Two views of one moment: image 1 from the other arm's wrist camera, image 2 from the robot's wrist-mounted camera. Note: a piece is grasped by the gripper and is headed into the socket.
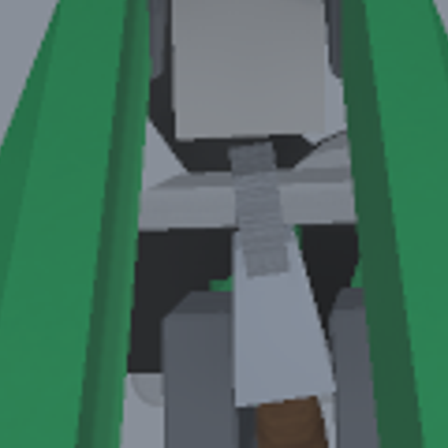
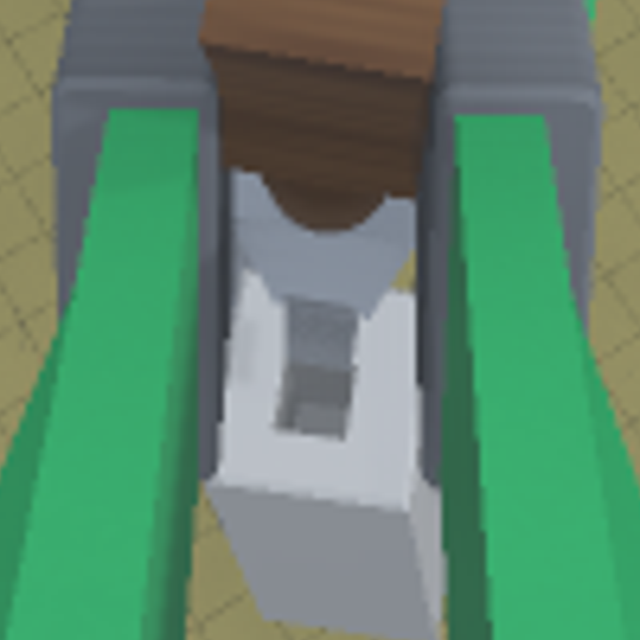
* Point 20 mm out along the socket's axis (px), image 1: (244, 242)

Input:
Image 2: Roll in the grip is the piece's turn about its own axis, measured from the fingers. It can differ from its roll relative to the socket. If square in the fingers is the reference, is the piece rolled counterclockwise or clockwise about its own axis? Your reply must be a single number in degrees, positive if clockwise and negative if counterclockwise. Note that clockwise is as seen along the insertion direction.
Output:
9
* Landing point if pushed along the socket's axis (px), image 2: (332, 368)
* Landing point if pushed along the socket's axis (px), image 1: (251, 98)
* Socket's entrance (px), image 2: (314, 398)
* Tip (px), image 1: (252, 159)

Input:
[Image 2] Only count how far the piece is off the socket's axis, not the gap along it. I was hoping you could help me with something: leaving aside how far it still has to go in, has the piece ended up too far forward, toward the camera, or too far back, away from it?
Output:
back

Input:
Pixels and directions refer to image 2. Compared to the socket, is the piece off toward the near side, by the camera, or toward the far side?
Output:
Toward the far side, 1.8 mm.

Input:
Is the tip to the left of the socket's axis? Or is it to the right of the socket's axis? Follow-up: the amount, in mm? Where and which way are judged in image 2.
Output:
1.9 mm right

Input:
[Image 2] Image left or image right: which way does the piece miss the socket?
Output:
Image right
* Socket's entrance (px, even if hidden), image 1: (241, 85)
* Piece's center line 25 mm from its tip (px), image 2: (325, 229)
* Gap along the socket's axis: 7.5 mm
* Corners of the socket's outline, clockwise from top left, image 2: (284, 357), (356, 367), (344, 439), (272, 429)

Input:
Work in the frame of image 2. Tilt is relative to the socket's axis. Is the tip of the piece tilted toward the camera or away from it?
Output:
away

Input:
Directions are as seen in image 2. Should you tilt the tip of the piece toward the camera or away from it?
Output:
toward

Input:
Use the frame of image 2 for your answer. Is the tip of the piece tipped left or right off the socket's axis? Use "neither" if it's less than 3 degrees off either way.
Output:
Left

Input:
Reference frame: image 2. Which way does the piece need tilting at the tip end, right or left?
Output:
Right
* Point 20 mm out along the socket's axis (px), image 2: (287, 303)
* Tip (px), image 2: (323, 333)
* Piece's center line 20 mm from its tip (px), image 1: (273, 304)

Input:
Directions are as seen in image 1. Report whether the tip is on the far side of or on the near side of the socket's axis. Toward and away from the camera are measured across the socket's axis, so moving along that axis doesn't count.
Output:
Near side

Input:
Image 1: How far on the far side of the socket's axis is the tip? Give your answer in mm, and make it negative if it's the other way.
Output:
-2.4
